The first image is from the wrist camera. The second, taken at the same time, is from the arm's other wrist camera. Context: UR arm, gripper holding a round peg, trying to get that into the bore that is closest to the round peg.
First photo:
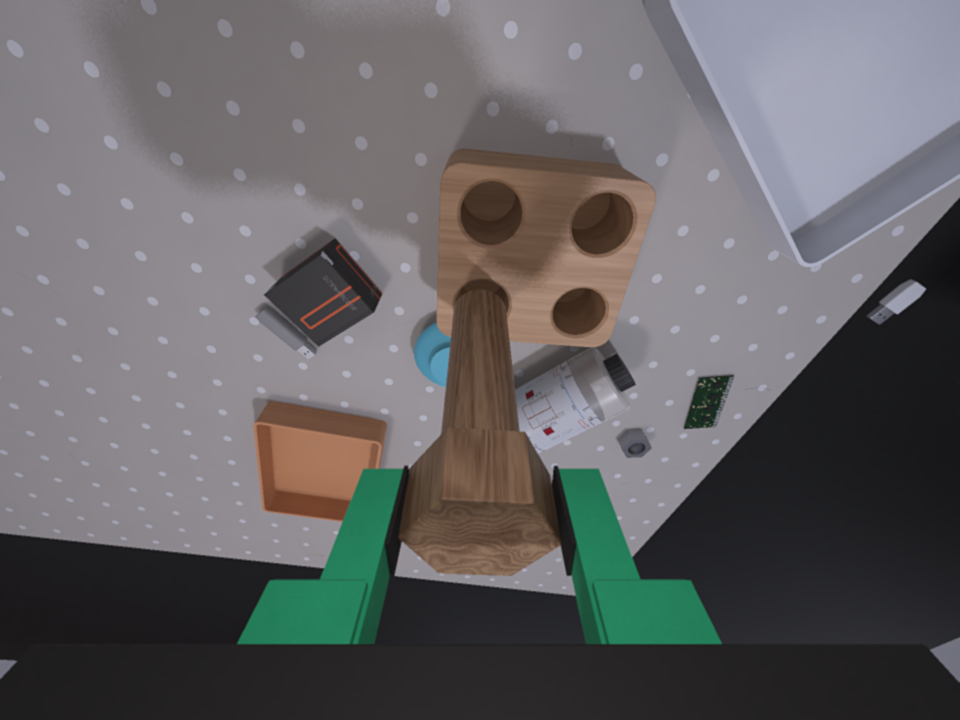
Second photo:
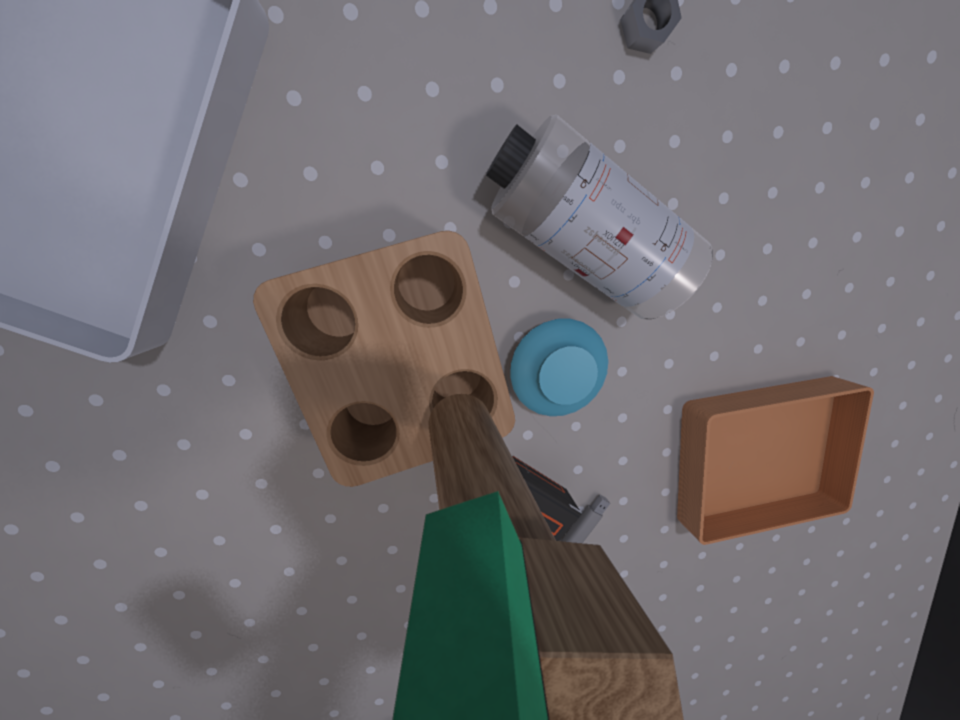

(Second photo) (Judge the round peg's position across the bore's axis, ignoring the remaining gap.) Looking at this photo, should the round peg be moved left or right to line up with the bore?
It should be moved right.

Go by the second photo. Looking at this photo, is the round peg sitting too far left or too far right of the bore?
It's sitting too far left.

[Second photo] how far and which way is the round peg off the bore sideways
5 mm left

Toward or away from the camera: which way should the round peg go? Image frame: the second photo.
Toward the camera

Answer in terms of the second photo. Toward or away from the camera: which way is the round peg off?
Away from the camera

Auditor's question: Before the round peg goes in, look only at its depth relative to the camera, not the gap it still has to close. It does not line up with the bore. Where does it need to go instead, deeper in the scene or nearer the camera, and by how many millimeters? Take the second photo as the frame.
Nearer the camera, 2 mm
